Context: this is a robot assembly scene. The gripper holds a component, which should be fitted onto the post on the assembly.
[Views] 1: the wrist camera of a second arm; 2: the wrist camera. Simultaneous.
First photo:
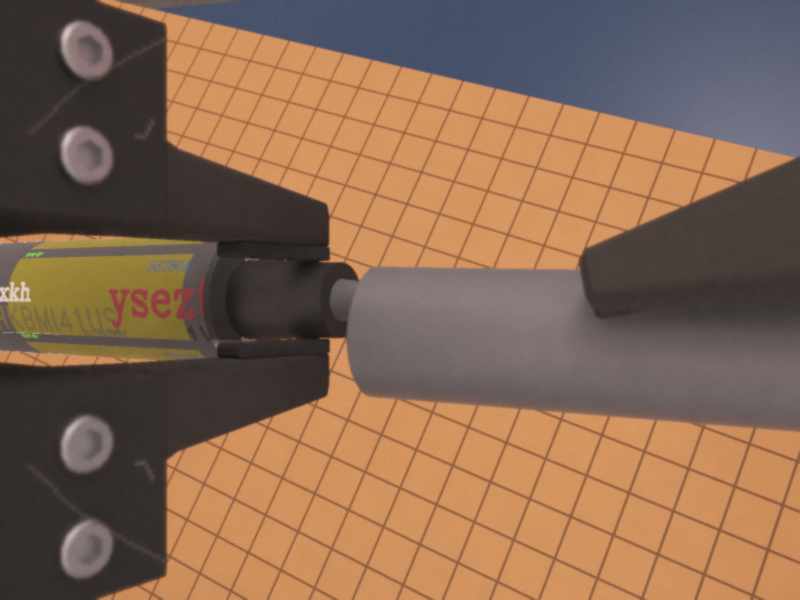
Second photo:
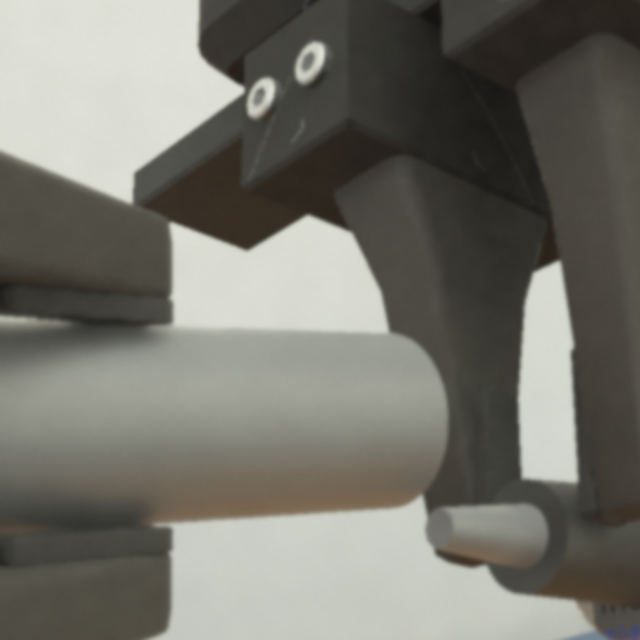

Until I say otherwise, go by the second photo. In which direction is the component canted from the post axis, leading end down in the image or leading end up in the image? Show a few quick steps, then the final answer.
Leading end at (388, 421)
30 mm back along its center line: (91, 425)
If it were straight, that would be at (90, 375)
The difference has a component of 49.4 px down in the image
At about 13.39 px/mm, that's 49.4 / 13.39 = 3.7 mm
Its tail end leans asin(3.7 / 30) = 7° that way, so its leading end points up in the image
=> Up
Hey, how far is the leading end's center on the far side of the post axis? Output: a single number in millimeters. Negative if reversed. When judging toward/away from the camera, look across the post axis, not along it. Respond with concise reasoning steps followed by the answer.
The second photo: leading end at (388, 421), post at (439, 528)
The first photo: leading end at (374, 331), post at (409, 300)
Let g be the gap along the axis, d the offset away from the second photo's camera, and s the offset downward in the second photo
s ≈ -8.6 mm
In the second photo it looks 5.2 mm out along the axis: 0.72 g + 0.69 d + 0.03 s = 5.2
In the first photo it looks -4.1 mm out along the axis: 0.88 g - 0.16 d + 0.45 s = -4.1
Solving: g = 1.0 mm, d = 6.9 mm
=> 6.9
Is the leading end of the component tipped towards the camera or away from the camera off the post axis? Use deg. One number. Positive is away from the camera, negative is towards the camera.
1
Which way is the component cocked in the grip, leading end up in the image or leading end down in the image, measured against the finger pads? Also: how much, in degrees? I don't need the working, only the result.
1 degree up
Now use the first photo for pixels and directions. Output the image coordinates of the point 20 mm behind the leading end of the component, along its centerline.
(542, 339)
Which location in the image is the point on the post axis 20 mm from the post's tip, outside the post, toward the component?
(558, 302)
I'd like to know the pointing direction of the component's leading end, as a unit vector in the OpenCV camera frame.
[-0.93, -0.03, 0.38]
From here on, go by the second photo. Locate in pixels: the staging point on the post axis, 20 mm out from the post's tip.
(248, 510)
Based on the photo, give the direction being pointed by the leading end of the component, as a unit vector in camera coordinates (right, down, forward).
[0.76, -0.02, 0.65]
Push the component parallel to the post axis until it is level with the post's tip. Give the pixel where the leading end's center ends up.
(397, 422)
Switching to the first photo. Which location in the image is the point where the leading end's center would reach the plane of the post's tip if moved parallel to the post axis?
(366, 331)
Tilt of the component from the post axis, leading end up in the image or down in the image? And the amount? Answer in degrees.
1 degree up
